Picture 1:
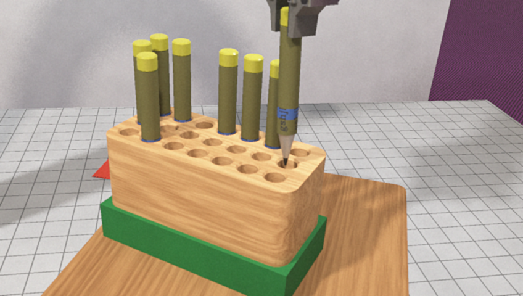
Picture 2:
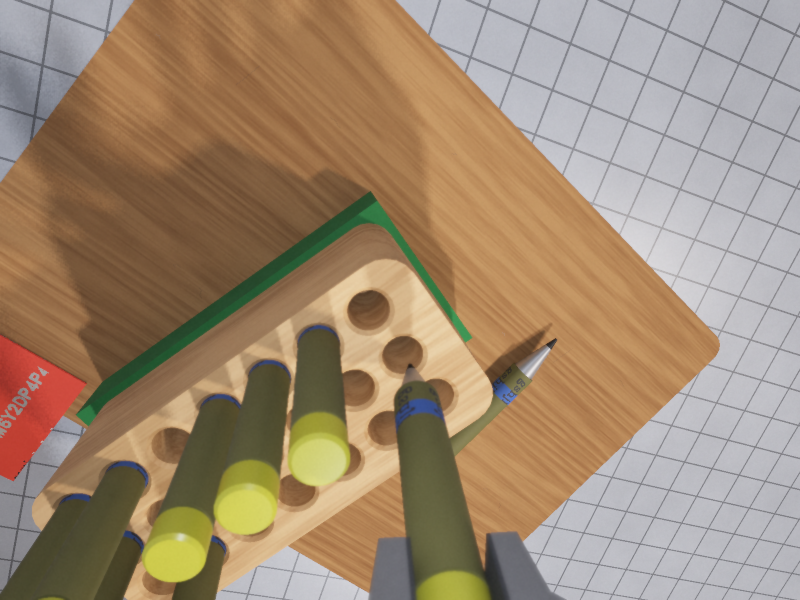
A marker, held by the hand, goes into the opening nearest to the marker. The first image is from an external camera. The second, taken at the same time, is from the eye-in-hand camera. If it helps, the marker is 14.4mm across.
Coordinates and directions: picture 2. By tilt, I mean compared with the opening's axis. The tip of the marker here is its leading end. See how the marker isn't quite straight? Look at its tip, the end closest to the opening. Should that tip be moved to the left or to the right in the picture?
Left
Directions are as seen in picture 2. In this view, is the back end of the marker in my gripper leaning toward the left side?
Yes
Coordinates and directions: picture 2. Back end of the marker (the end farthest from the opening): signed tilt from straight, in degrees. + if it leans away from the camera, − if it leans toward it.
-2°
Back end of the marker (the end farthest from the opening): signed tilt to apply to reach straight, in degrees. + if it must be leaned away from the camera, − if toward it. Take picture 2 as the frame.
2°
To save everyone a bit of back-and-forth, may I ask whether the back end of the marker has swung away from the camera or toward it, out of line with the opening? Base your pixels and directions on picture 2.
Toward
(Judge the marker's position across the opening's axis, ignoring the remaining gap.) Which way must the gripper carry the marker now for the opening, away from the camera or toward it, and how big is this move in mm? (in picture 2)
Toward the camera, 4.0 mm.
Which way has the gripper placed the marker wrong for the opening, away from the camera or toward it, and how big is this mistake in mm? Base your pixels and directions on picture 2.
Away from the camera, 4.0 mm.
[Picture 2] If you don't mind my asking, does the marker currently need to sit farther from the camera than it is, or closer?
closer
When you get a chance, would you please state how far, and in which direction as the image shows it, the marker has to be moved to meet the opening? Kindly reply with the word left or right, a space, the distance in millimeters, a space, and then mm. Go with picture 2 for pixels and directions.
left 1.2 mm
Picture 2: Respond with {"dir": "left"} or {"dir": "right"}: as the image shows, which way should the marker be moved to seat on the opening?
{"dir": "left"}
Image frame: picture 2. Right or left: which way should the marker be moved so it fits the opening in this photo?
left
